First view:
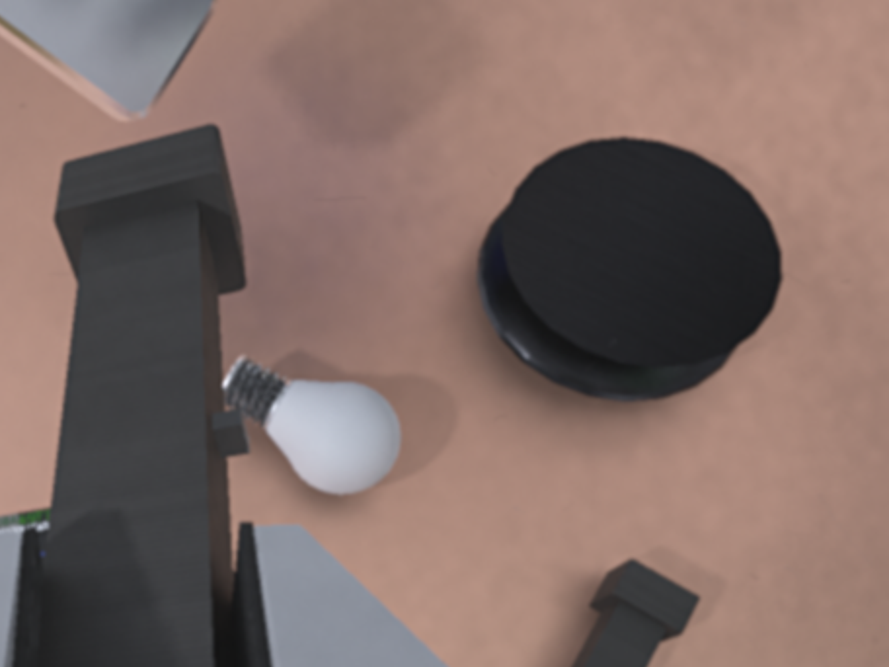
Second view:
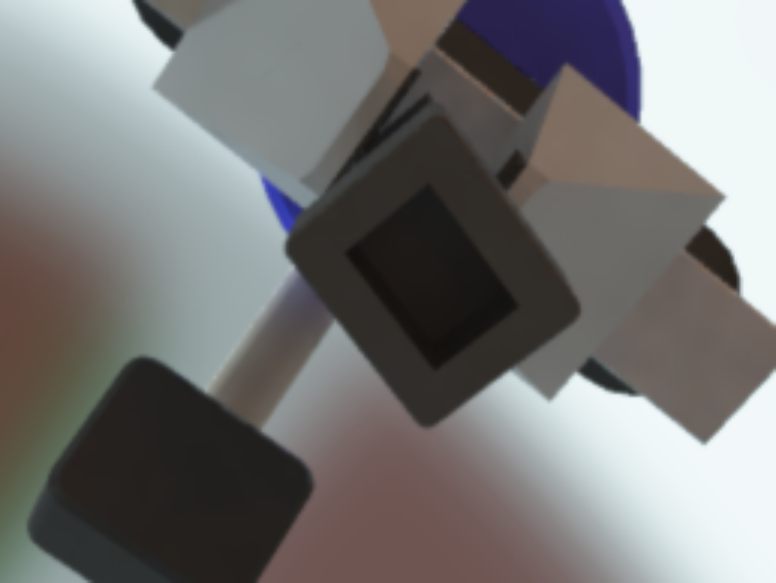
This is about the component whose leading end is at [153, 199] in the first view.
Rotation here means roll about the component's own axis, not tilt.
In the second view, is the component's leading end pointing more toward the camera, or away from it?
Toward
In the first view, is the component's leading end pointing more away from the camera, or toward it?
Away
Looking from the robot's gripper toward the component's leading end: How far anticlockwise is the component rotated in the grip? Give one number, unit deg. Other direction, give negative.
+14.4
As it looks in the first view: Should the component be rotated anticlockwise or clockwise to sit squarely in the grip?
Clockwise
